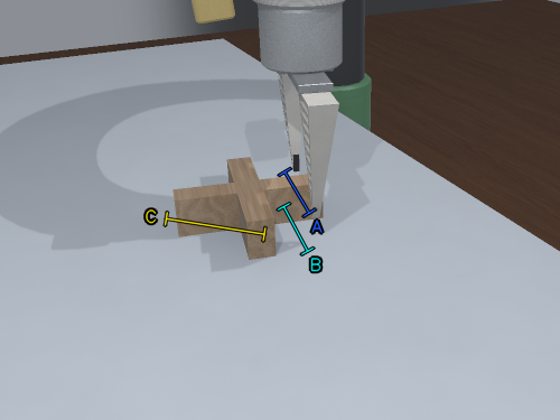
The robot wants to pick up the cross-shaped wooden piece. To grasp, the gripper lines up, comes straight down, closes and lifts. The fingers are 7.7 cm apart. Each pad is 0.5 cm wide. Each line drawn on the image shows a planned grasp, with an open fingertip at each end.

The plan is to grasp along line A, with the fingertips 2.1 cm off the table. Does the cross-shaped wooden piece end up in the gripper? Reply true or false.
true
